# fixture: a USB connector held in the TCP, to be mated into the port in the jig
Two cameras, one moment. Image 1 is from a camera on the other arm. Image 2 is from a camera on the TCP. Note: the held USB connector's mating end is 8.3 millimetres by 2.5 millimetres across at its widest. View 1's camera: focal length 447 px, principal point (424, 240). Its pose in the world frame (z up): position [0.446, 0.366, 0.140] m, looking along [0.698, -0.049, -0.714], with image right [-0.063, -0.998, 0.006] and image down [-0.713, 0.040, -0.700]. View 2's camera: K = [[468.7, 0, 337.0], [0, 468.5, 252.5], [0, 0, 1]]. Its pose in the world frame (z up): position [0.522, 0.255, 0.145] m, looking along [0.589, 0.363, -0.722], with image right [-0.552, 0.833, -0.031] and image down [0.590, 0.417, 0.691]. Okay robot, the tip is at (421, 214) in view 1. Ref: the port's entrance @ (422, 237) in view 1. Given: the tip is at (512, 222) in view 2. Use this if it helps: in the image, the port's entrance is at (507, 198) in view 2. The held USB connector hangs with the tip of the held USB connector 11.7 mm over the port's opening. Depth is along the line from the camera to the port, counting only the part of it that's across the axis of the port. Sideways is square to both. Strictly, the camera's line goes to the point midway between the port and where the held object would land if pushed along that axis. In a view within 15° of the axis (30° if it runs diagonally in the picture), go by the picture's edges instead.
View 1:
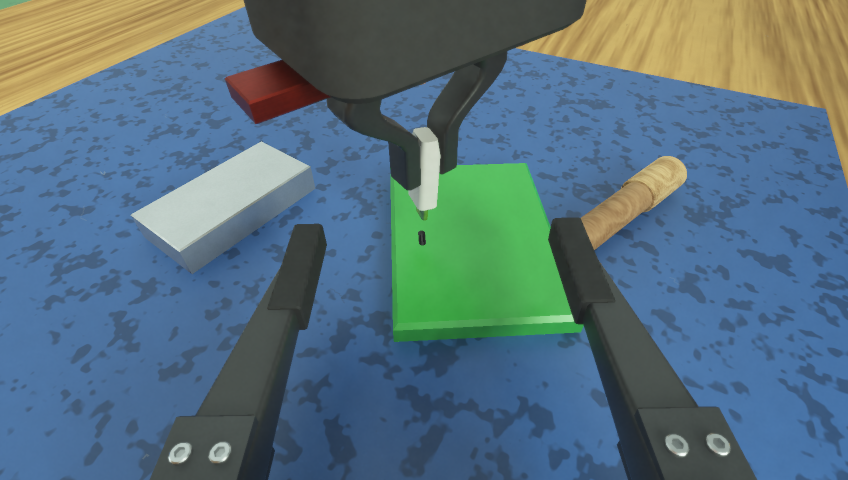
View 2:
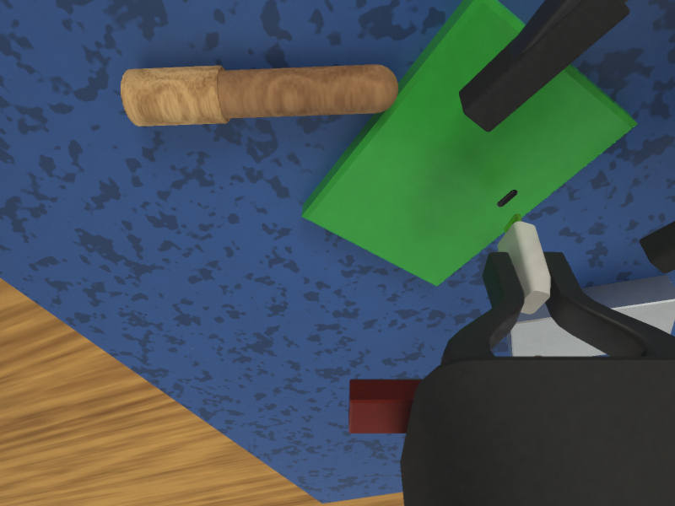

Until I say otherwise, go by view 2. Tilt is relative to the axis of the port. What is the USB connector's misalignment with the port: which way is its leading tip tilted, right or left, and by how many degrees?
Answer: Right, 4 degrees
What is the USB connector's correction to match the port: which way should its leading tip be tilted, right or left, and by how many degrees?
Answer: Left, 4 degrees
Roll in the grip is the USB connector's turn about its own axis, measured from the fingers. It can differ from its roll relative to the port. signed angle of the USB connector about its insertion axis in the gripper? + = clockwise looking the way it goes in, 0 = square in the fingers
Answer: +15°
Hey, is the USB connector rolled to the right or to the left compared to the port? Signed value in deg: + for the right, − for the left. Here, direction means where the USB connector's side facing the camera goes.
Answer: -18
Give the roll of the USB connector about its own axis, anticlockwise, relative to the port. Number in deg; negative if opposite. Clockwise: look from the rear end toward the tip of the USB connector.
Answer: 18
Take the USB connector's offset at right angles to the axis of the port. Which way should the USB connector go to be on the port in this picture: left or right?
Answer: right
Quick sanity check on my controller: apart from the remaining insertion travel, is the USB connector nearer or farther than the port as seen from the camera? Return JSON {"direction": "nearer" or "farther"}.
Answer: {"direction": "farther"}
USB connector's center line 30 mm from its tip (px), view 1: (424, 147)
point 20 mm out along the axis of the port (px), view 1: (422, 200)
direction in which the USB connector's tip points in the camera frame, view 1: [-0.04, 0.74, 0.67]
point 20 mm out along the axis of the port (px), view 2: (521, 235)
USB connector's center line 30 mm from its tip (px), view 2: (529, 289)
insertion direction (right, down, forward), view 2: [0.03, -0.69, 0.72]
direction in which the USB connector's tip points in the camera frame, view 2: [0.09, -0.71, 0.70]
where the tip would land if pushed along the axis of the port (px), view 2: (504, 201)
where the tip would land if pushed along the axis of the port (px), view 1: (421, 235)
